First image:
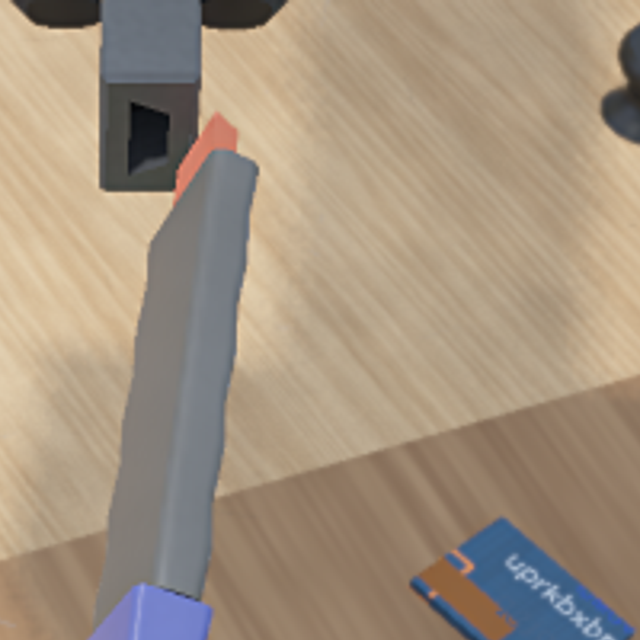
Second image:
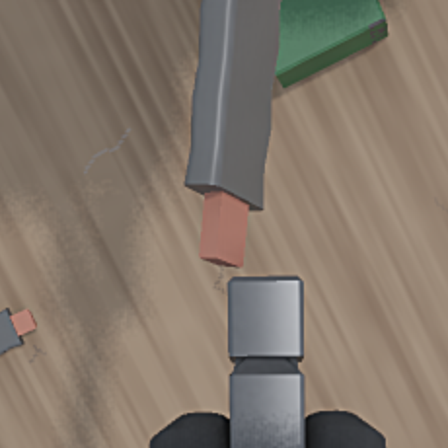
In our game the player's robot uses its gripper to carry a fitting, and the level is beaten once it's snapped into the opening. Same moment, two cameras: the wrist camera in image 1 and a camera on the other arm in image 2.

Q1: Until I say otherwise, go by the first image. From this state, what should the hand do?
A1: Tilt the fitting's rear end 6 degrees right, pivoting on its tip. Roll it 23 degrees counterclockwise, as seen from its rear end. Move the fitting 0.003 m left and 0.001 m away from the camera. Then guide it straight in.
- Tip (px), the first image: (211, 144)
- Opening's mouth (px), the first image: (148, 139)
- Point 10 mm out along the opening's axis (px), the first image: (147, 281)
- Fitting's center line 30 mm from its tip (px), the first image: (147, 609)
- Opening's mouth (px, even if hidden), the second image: (265, 283)
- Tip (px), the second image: (219, 262)
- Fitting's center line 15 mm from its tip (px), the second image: (238, 53)
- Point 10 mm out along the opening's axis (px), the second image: (263, 145)
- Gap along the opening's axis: 0.001 m
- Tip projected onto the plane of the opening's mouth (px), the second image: (219, 281)
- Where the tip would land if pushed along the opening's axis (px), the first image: (211, 124)

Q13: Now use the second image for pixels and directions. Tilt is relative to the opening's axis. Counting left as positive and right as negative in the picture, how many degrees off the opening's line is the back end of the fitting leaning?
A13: -6°

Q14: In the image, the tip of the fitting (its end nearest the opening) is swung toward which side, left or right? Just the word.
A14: left
